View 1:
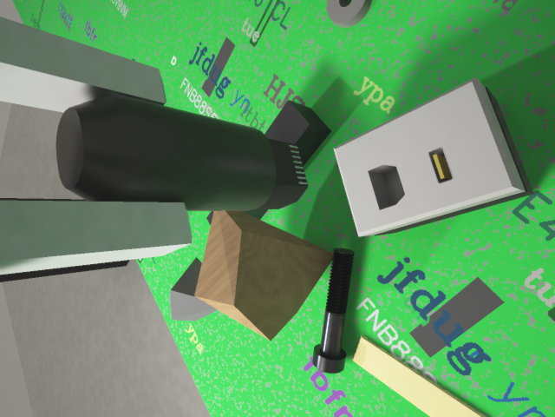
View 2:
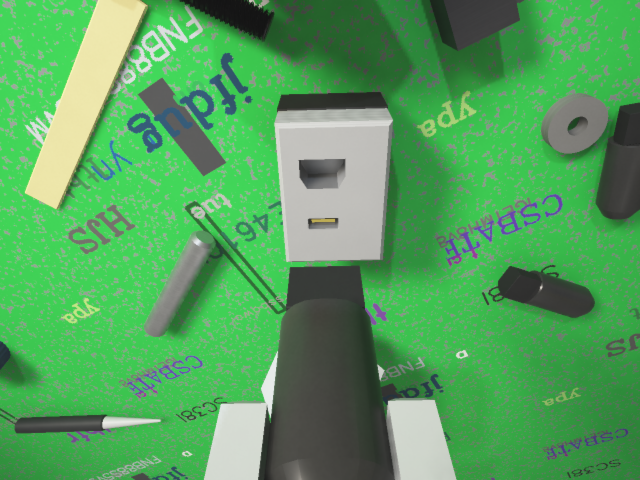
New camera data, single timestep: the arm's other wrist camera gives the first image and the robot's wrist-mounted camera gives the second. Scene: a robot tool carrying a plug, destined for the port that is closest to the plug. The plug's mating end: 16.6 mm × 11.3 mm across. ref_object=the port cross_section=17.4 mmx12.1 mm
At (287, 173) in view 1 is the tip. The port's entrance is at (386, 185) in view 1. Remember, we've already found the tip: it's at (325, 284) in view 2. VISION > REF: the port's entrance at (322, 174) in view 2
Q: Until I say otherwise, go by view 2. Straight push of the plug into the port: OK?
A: Yes. It's lined up and straight, so slide it straight in.
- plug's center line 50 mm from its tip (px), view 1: (92, 151)
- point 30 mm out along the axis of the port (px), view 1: (350, 181)
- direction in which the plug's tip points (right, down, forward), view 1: [0.65, 0.00, 0.76]
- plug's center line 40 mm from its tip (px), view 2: (328, 439)
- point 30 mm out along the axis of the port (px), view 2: (323, 213)
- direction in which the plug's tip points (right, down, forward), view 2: [0.00, -0.55, 0.84]
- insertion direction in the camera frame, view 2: [0.00, -0.55, 0.84]
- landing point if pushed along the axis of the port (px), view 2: (322, 174)
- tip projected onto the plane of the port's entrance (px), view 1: (387, 185)
